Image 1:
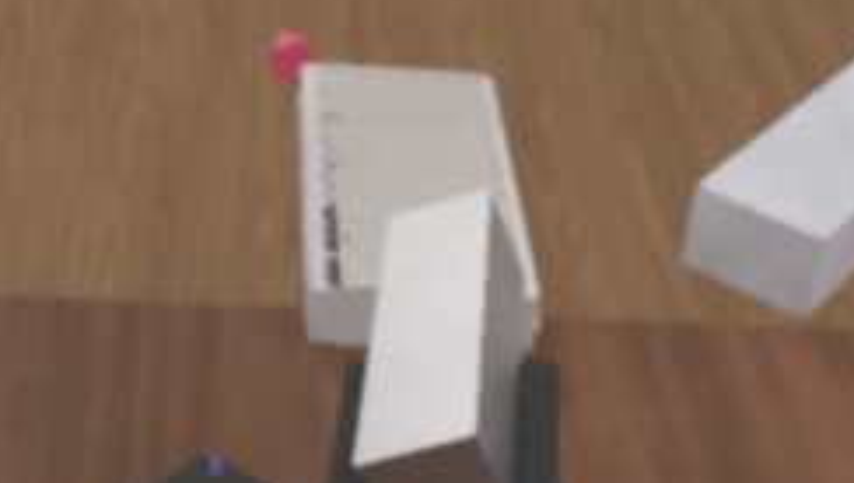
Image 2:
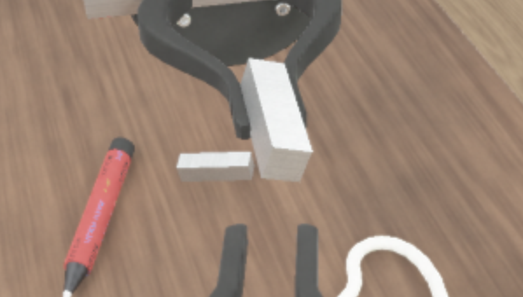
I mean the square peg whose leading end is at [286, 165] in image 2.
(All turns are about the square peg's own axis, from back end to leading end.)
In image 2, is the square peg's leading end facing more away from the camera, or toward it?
toward
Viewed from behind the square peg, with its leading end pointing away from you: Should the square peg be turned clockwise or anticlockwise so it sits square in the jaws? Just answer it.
clockwise
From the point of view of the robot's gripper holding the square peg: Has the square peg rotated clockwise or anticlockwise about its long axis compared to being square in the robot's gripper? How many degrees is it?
19 deg anticlockwise
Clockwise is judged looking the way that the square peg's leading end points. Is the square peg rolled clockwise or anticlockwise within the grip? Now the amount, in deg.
19 deg anticlockwise
